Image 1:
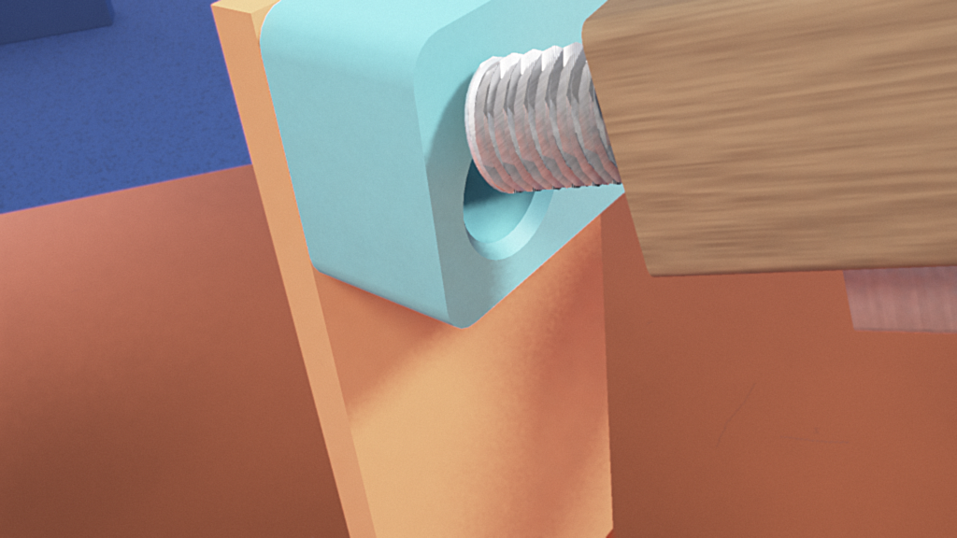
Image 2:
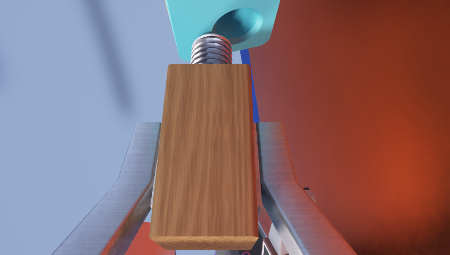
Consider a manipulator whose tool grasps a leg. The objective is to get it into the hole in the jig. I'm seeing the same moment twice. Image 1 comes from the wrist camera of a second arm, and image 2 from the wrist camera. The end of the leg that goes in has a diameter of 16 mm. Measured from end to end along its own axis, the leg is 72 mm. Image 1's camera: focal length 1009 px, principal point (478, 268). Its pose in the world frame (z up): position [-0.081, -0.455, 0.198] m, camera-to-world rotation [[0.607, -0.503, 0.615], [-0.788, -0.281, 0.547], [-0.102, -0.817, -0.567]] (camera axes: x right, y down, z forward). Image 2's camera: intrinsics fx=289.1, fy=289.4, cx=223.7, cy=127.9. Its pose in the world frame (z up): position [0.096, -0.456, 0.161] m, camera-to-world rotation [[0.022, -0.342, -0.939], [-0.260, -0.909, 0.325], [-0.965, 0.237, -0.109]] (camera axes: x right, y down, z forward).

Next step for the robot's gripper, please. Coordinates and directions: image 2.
Swing the leg's back end 12.6 deg to the right and 12.7 deg away from the viewer, pivoting on its leading end. Shift the leg 12 mm to the right and 3 mm toward the viewer. Then guide it straight in.
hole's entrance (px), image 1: (513, 182)
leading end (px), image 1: (501, 125)
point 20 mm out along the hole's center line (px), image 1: (655, 223)
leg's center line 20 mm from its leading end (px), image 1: (663, 105)
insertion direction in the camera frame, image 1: [-0.79, -0.28, 0.55]
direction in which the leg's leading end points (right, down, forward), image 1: [-0.82, 0.03, 0.57]
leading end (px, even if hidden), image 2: (211, 47)
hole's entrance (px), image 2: (237, 27)
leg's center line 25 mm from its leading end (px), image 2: (210, 100)
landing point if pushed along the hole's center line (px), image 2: (210, 41)
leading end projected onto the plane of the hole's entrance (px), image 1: (480, 120)
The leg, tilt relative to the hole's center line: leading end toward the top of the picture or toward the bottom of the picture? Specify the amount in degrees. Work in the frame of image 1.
17.8 deg down
